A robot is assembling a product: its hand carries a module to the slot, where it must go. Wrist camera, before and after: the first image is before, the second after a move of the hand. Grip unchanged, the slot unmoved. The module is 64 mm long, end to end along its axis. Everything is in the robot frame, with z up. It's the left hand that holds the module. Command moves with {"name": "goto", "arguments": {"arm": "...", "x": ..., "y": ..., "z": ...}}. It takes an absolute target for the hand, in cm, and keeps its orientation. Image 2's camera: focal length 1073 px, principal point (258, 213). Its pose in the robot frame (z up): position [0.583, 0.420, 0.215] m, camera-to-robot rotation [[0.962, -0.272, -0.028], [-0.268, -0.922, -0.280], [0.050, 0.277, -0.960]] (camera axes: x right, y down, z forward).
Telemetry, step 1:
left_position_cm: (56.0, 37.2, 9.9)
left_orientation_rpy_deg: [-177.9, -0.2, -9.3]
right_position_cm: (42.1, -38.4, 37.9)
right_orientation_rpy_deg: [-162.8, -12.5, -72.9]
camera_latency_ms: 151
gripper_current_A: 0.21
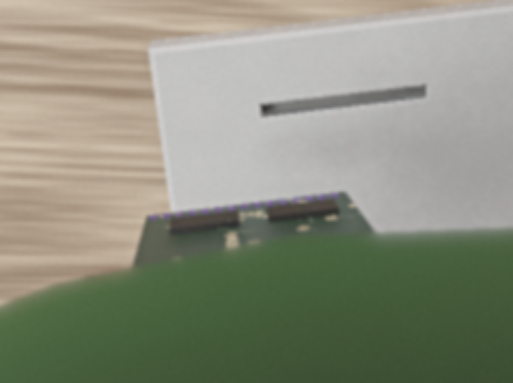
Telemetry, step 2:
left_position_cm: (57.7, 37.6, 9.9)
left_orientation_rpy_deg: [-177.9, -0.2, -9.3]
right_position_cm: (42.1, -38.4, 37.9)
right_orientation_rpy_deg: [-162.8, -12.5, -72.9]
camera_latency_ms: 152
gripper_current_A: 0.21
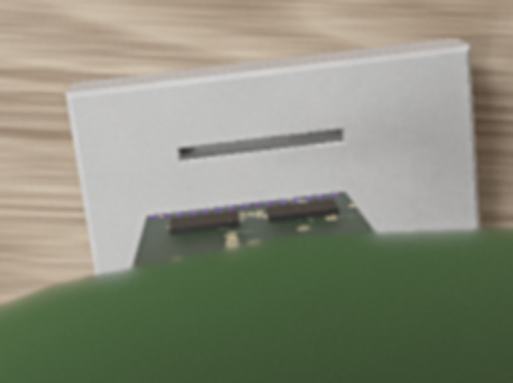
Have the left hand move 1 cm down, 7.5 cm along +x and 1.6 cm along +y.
{"name": "goto", "arguments": {"arm": "left", "x": 65.2, "y": 39.2, "z": 8.9}}
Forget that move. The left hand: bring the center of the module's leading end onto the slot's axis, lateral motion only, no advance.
{"name": "goto", "arguments": {"arm": "left", "x": 58.2, "y": 37.6, "z": 9.9}}
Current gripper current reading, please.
0.21 A
